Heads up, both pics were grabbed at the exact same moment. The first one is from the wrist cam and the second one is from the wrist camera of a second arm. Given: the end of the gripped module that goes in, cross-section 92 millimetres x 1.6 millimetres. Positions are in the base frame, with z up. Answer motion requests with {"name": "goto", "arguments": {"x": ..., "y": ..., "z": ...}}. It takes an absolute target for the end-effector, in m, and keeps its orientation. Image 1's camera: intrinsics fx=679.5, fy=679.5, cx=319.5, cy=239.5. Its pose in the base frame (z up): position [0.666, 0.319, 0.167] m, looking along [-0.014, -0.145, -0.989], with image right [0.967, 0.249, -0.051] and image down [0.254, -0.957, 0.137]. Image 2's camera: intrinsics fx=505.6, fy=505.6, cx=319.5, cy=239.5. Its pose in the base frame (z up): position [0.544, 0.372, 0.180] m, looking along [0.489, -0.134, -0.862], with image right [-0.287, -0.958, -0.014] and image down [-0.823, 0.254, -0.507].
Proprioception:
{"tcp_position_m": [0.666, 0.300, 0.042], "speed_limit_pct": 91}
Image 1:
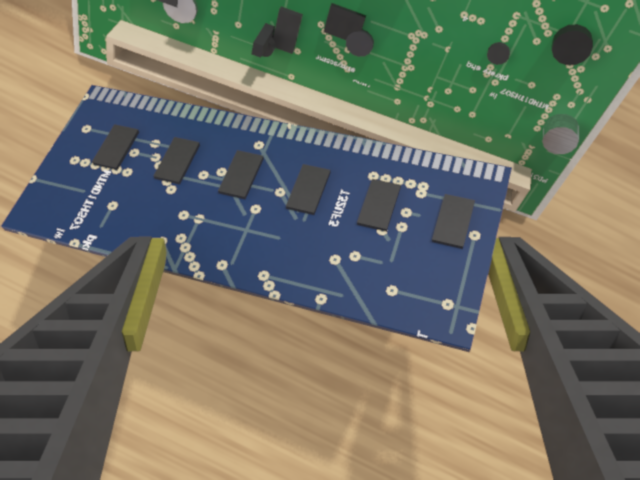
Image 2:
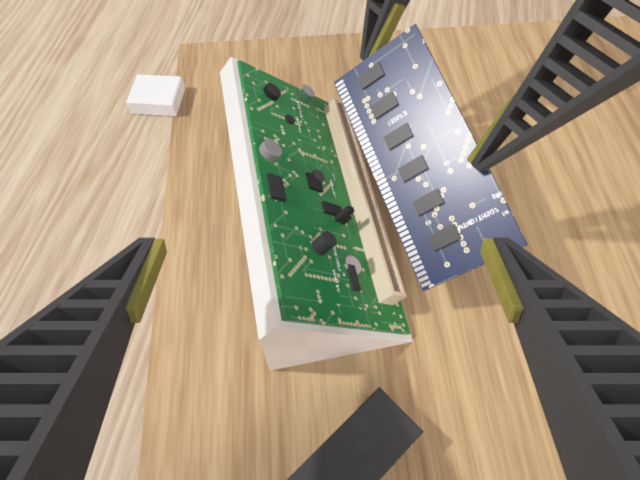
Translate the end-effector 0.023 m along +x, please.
{"name": "goto", "arguments": {"x": 0.689, "y": 0.300, "z": 0.042}}

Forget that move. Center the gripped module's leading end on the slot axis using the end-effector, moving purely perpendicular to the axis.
{"name": "goto", "arguments": {"x": 0.670, "y": 0.296, "z": 0.039}}
